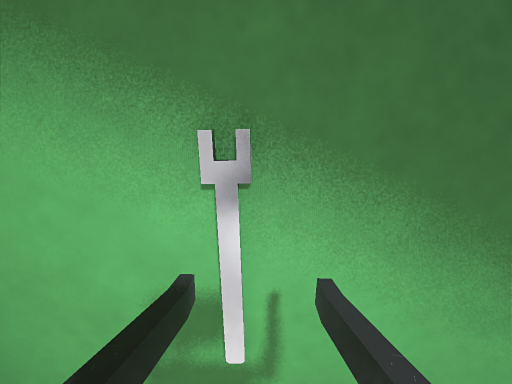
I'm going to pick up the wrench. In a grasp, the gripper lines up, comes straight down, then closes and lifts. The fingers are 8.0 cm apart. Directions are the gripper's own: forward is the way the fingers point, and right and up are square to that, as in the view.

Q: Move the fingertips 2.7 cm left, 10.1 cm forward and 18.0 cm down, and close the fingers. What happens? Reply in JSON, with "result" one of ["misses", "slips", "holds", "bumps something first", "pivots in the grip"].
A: {"result": "misses"}
